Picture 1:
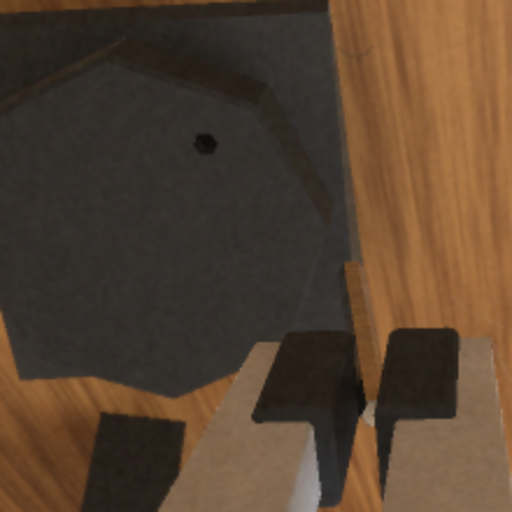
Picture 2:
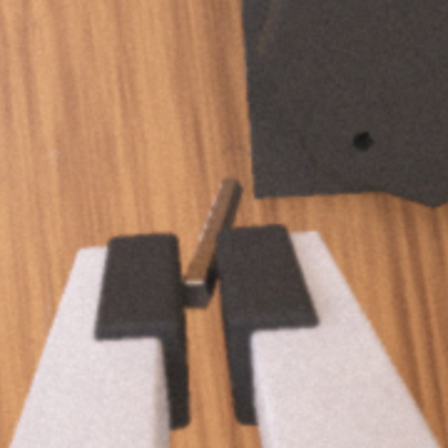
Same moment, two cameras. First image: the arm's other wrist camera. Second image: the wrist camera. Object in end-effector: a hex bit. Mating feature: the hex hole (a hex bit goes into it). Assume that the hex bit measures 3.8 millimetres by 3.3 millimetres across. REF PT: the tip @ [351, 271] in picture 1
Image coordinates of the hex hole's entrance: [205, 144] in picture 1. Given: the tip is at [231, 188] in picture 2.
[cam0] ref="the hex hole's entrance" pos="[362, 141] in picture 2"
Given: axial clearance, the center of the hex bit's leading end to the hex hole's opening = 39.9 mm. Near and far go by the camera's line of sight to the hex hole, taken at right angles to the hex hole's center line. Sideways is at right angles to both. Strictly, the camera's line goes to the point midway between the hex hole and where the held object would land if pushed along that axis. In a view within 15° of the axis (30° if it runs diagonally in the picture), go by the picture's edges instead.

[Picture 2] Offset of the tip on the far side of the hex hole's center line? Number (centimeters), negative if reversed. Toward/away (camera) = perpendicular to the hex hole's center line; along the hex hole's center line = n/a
-1.41
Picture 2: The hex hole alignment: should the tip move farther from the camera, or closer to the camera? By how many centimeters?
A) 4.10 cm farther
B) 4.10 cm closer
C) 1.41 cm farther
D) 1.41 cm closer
C
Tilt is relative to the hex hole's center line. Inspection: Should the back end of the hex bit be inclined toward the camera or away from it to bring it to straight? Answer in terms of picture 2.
The back end should be inclined 5° away from the camera.
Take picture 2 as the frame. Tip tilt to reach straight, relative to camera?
5° toward the camera.
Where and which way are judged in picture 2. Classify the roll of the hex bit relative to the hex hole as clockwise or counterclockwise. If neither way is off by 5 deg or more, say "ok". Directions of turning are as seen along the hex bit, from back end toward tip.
ok
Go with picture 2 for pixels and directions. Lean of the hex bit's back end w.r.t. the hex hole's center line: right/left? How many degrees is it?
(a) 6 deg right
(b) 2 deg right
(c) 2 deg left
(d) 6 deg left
d
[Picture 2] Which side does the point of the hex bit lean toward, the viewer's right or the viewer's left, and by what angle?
The viewer's right, 6°
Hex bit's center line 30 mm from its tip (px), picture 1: [371, 389]
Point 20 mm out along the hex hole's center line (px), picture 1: [182, 182]
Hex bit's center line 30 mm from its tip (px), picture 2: [201, 276]
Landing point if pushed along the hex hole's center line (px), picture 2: [228, 114]
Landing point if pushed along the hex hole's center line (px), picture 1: [361, 178]
